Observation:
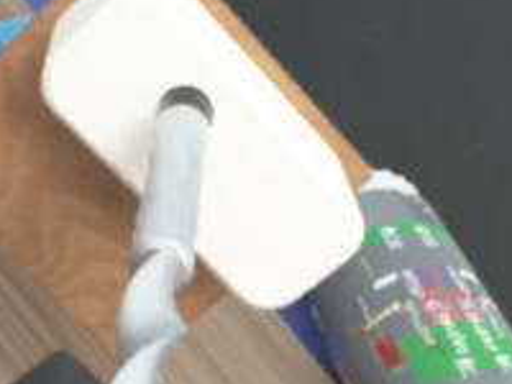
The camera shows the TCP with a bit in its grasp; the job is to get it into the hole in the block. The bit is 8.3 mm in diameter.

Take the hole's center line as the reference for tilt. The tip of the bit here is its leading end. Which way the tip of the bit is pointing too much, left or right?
It points too much to the right.
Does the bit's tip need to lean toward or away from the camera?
It needs to lean away from the camera.
